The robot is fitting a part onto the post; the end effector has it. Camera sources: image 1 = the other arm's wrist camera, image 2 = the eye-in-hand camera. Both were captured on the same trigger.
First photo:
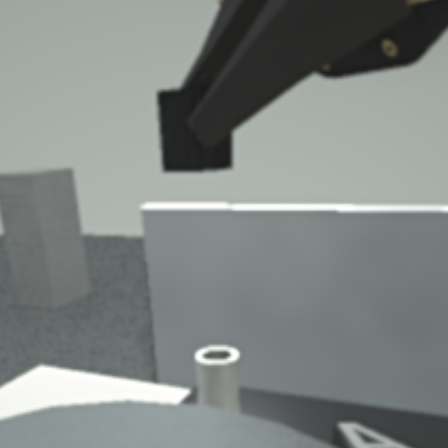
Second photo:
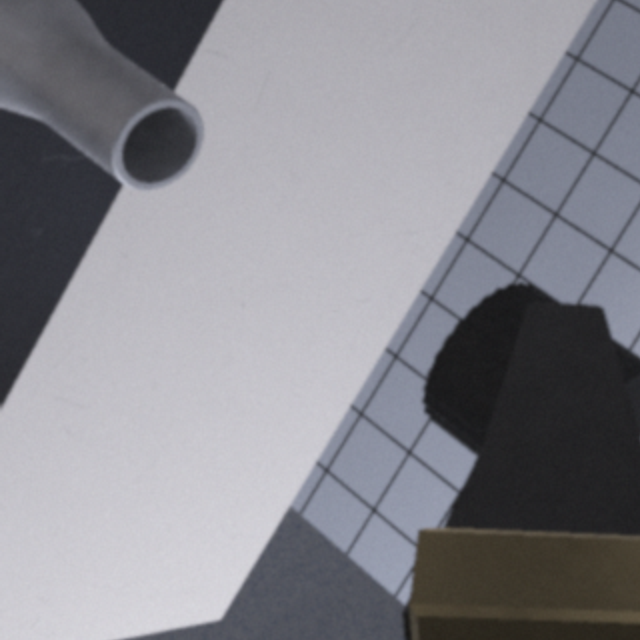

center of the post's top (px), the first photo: (216, 355)
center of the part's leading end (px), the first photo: (197, 169)
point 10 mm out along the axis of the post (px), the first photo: (215, 328)
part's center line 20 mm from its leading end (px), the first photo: (194, 93)
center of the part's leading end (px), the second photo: (483, 353)
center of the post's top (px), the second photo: (160, 146)
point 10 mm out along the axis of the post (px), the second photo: (204, 178)
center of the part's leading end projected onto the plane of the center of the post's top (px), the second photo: (183, 134)
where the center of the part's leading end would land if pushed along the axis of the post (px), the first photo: (206, 357)
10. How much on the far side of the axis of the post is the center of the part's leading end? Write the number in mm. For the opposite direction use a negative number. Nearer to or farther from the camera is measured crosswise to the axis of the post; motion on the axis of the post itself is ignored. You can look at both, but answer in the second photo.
2.0
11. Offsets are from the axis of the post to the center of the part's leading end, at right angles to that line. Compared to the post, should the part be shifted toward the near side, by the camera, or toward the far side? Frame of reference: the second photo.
Toward the near side, 2.0 mm.
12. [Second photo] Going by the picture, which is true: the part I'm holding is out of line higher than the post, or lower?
higher
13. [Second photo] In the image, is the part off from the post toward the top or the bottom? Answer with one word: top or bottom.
top
